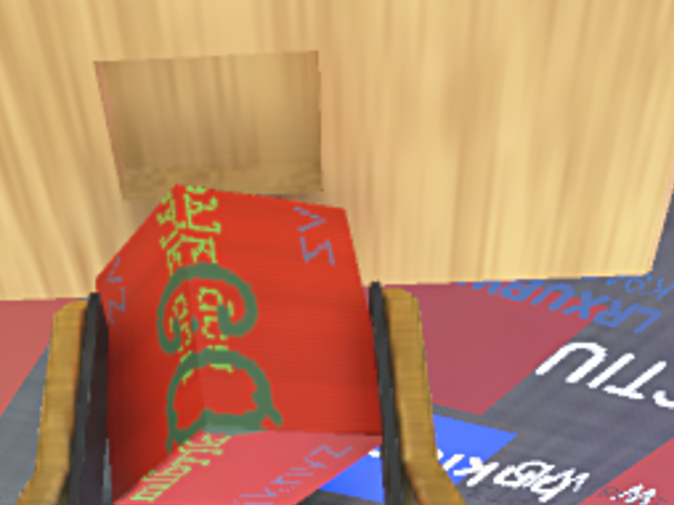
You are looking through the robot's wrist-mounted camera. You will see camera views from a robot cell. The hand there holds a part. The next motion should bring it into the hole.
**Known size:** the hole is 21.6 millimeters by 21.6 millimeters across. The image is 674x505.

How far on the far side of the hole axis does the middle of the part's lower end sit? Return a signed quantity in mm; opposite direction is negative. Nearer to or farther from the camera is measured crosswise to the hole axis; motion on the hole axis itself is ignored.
13.3
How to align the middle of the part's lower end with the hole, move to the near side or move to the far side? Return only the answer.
Near side
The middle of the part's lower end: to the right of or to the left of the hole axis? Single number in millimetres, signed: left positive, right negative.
-0.6
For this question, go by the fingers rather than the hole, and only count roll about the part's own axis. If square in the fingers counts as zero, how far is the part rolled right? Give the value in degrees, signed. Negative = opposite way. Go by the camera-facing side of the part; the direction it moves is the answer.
32.1
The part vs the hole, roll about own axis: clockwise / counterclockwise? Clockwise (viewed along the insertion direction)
Clockwise
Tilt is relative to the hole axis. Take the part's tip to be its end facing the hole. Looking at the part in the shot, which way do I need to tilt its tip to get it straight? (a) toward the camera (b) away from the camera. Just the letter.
b
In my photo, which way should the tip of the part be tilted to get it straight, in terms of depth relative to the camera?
Away from the camera
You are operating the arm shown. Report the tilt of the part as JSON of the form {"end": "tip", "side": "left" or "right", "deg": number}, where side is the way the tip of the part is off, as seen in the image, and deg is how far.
{"end": "tip", "side": "left", "deg": 8.4}
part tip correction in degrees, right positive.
8.4
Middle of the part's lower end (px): (218, 242)
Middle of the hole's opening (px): (214, 130)
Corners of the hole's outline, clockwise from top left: (93, 61), (318, 50), (323, 191), (122, 200)
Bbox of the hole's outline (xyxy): [93, 50, 323, 200]
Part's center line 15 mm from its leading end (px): (238, 379)
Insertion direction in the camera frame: [0.00, -0.67, 0.74]
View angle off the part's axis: 62.7°
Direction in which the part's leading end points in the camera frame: [-0.15, -0.76, 0.64]
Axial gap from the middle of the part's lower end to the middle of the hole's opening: 4.1 mm
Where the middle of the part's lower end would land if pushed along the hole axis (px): (218, 210)
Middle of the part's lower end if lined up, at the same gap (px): (213, 162)
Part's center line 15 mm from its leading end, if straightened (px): (216, 371)
